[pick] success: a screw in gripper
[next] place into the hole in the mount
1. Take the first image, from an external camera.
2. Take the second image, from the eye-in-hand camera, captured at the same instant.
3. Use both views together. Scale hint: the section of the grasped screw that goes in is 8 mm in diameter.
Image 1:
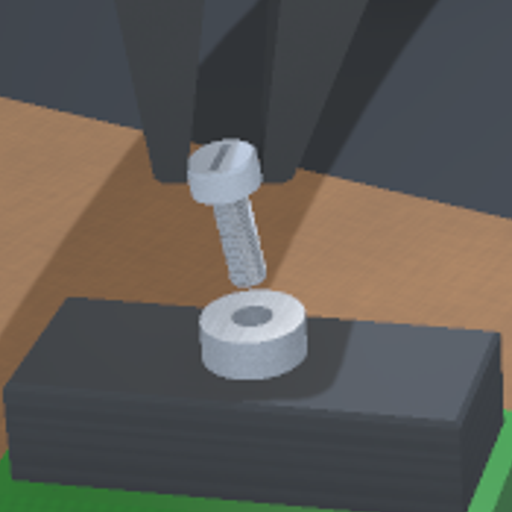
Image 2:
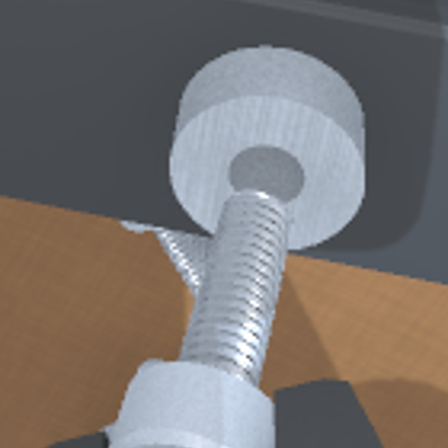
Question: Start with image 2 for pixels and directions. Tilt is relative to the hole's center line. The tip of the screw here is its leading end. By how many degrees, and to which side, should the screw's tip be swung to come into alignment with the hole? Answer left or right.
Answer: 7.4 degrees, left
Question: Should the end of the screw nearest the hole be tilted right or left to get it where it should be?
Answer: left
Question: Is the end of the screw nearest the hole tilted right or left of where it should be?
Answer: right
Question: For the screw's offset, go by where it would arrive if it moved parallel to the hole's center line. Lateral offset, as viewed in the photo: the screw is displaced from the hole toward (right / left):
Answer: Left
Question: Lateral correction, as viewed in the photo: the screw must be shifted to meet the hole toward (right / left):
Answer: Right
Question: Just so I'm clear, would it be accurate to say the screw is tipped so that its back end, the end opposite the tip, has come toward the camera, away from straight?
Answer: No
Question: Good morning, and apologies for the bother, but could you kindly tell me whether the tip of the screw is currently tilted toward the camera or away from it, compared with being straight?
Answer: Toward
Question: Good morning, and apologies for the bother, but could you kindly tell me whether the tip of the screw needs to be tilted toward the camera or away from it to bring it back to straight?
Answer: Away
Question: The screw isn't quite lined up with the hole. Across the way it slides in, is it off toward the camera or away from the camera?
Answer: toward
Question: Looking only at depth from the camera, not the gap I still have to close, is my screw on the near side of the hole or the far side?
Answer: It's on the near side.
